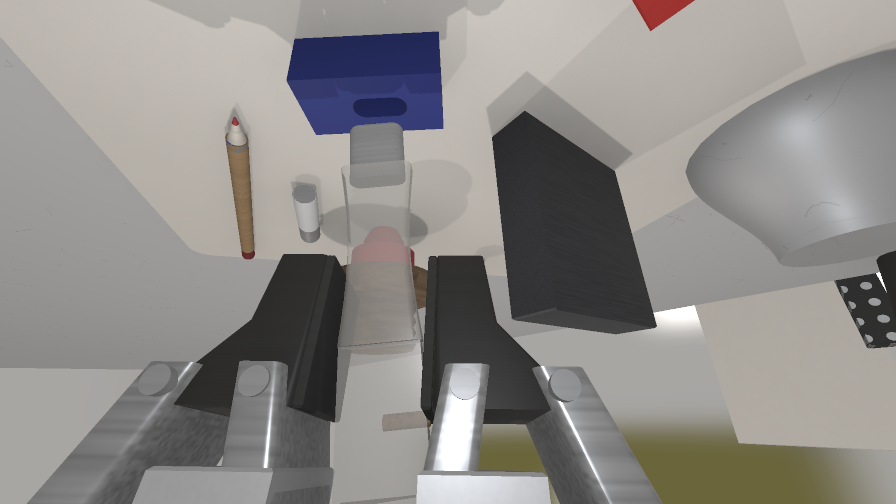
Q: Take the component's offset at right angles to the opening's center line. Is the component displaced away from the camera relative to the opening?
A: No
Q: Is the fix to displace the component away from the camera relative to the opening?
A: Yes
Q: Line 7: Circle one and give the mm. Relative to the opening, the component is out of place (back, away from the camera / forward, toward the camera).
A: Forward, toward the camera, 4.4 mm
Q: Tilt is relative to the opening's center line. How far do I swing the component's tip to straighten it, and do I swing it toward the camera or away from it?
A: 2°, away from the camera
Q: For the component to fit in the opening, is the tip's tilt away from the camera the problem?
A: No
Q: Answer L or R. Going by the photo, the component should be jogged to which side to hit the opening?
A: R
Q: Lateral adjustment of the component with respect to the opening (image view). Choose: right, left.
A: Right
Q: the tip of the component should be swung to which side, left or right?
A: right
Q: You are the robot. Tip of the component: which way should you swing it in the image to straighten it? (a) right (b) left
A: a
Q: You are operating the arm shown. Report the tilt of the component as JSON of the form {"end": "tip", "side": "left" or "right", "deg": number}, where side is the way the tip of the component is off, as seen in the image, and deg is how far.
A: {"end": "tip", "side": "left", "deg": 4}
